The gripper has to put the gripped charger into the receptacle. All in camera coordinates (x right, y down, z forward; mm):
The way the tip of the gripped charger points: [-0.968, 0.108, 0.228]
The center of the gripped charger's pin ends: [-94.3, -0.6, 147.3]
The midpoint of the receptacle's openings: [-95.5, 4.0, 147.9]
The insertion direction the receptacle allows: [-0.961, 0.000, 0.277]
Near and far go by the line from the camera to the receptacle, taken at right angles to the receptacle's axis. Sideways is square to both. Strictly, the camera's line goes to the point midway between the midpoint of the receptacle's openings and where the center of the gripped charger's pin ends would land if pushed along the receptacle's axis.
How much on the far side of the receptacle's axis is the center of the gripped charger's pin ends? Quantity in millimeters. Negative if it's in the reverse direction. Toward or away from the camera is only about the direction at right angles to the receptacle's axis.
-0.3
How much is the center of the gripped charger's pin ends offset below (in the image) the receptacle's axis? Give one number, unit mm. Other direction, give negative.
-4.6
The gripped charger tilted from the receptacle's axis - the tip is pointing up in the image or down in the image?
down
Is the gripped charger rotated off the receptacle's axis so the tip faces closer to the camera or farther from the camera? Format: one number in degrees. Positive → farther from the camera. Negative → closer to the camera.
-3
